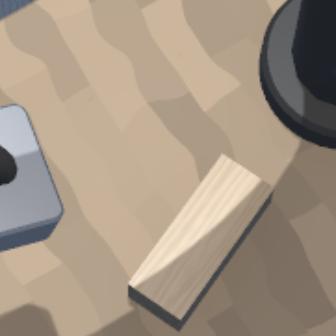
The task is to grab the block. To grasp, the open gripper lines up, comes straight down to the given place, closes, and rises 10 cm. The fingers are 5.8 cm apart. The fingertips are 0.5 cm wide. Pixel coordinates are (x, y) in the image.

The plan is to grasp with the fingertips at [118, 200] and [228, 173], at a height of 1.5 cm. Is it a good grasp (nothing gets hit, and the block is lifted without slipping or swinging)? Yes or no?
No
